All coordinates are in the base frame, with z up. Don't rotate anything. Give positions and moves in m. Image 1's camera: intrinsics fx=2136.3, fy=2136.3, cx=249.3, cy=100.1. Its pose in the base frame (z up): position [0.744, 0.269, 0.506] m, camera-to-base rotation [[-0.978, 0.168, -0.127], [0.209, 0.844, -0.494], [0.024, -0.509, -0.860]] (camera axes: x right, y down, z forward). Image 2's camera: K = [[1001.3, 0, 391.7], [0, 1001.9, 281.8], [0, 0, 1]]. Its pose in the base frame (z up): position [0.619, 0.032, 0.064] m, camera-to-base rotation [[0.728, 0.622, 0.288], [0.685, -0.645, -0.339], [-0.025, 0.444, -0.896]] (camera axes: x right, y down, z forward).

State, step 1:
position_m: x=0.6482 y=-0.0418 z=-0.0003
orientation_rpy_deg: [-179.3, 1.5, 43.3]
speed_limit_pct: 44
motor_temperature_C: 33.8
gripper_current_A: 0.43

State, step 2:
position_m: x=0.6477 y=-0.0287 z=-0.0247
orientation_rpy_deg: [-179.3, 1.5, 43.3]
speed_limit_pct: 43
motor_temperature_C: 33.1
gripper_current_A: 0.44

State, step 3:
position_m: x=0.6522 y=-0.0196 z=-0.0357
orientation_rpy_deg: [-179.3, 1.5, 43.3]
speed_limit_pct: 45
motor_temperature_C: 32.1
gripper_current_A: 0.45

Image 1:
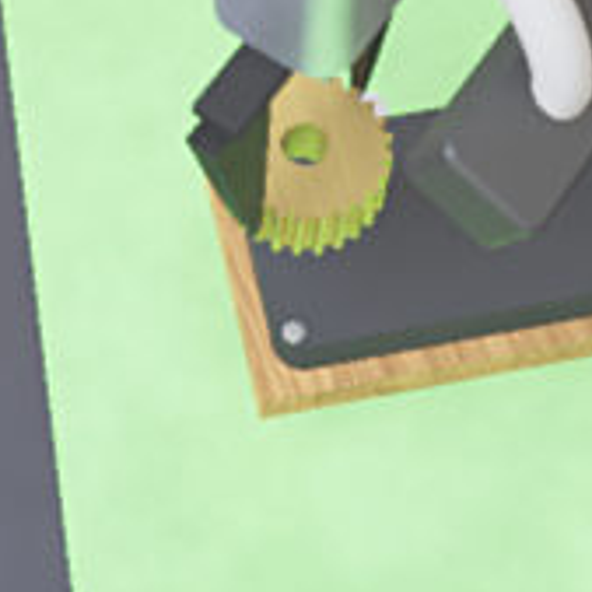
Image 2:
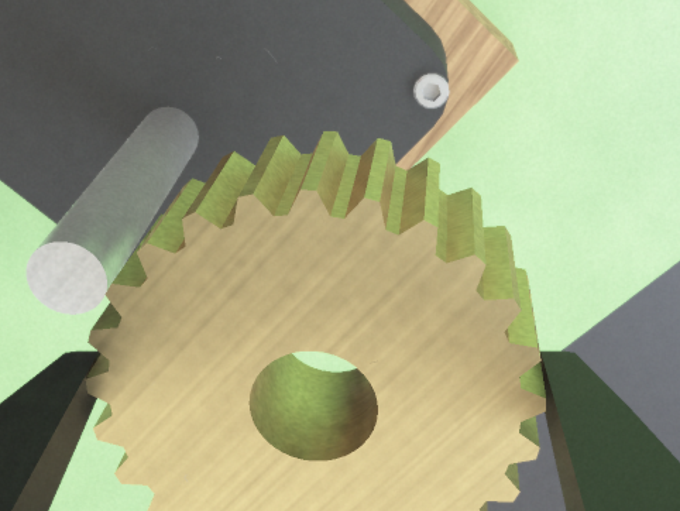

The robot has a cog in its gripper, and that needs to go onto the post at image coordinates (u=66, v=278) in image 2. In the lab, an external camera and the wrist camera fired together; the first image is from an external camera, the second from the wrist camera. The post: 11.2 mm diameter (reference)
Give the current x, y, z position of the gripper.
x=0.6522 y=-0.0196 z=-0.0357
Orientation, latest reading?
[-179.3, 1.5, 43.3]
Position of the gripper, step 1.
x=0.6482 y=-0.0418 z=-0.0003
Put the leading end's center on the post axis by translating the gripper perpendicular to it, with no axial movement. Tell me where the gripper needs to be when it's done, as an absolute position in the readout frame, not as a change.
x=0.6244 y=-0.0448 z=-0.0357
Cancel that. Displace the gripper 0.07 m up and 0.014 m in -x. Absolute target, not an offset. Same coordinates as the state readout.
x=0.6382 y=-0.0196 z=0.0343
